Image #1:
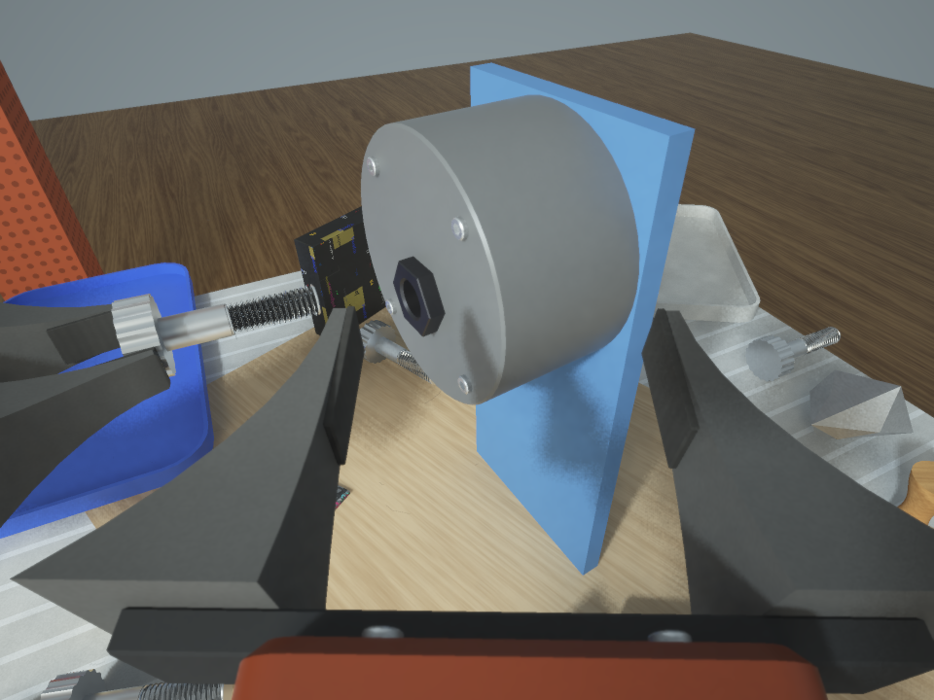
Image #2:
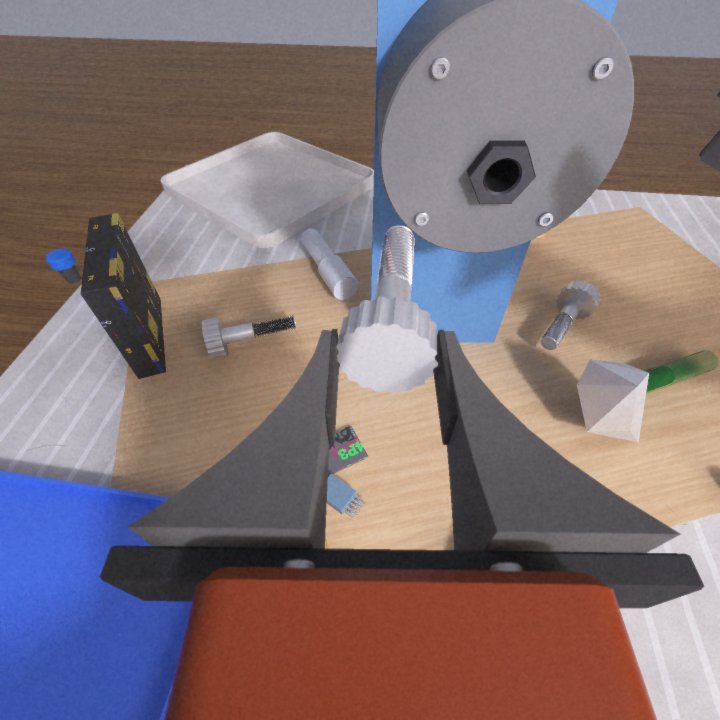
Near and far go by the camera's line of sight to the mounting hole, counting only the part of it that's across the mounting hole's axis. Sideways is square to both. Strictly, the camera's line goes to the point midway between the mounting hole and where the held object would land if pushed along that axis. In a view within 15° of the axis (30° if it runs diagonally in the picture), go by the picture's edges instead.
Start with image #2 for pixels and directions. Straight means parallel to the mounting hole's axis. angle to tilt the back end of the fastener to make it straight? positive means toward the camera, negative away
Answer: -4°

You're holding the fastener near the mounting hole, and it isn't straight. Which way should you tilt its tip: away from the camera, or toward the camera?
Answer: toward

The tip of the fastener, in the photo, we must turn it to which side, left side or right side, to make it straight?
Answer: left

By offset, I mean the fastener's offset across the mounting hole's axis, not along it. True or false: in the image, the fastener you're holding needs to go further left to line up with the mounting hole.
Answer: False

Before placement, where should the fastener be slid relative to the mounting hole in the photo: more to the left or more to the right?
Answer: It should be slid more to the right.
